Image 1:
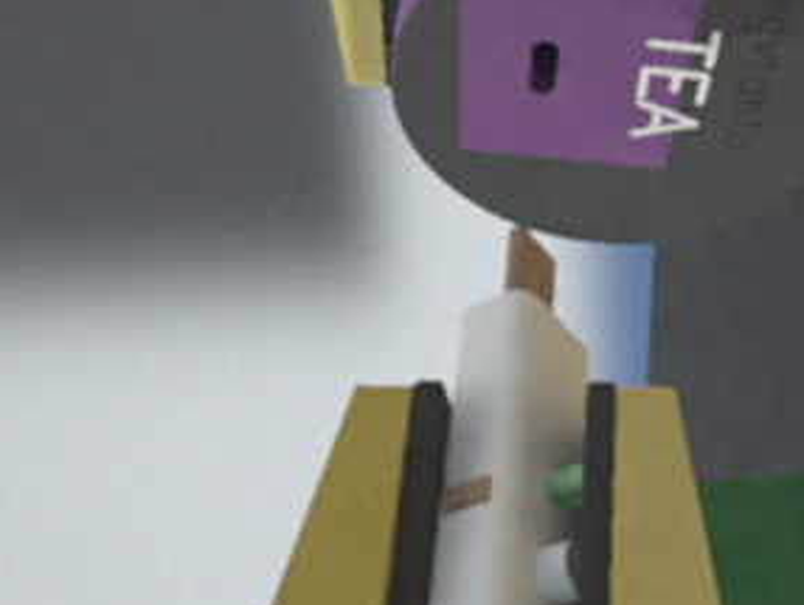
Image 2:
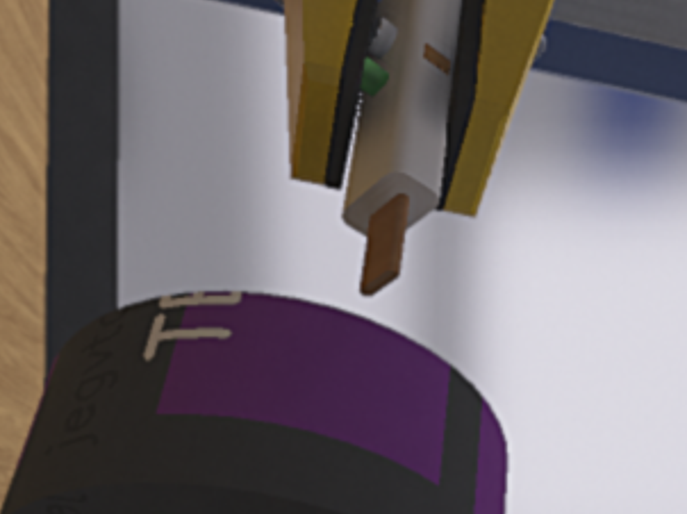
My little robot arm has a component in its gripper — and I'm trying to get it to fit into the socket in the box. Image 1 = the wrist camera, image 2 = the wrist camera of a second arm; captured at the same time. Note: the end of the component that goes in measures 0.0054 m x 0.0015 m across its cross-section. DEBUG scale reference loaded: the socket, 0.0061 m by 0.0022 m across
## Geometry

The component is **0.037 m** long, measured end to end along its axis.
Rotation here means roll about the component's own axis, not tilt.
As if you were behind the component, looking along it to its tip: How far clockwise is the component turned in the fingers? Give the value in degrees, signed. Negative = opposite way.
-28.9
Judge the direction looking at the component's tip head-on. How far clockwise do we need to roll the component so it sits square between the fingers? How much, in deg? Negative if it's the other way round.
-28.9
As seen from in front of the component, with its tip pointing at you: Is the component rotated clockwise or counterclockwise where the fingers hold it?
Clockwise
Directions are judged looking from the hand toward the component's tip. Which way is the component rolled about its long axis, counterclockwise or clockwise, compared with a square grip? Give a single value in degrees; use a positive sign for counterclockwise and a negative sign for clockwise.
28.9
